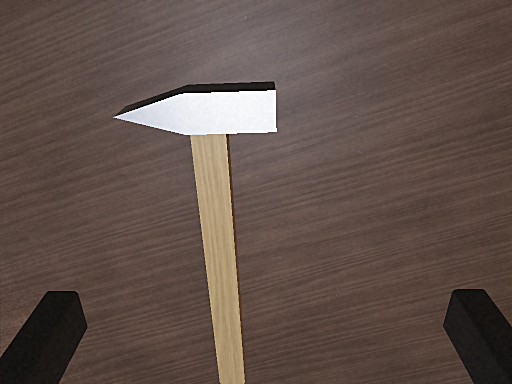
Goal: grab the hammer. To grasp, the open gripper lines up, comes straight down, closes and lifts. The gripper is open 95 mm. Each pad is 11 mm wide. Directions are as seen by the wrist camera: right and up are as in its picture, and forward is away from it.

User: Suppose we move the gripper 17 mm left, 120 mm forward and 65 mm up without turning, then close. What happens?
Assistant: It's held firmly, and lifts cleanly.

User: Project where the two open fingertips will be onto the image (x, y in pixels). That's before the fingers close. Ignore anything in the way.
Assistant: (145, 132) and (313, 131)
